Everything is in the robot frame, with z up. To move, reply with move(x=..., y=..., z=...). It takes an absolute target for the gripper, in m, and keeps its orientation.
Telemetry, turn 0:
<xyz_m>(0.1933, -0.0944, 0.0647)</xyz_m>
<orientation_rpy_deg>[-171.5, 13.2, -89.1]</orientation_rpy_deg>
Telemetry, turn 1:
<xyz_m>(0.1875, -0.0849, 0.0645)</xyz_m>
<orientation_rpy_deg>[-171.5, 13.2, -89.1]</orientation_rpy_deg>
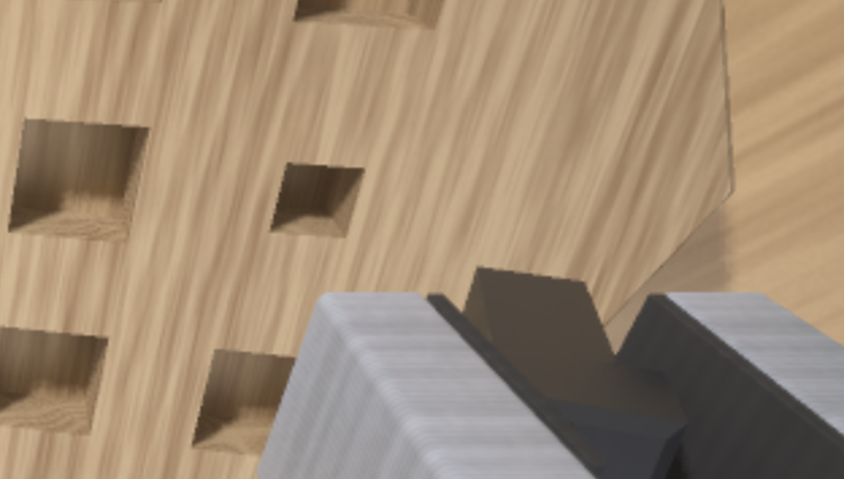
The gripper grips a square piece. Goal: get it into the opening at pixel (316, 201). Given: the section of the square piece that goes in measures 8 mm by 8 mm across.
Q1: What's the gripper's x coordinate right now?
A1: 0.1875 m
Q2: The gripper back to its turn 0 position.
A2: move(x=0.1933, y=-0.0944, z=0.0647)
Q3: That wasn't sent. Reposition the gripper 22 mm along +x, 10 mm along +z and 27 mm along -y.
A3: move(x=0.2095, y=-0.1119, z=0.0745)
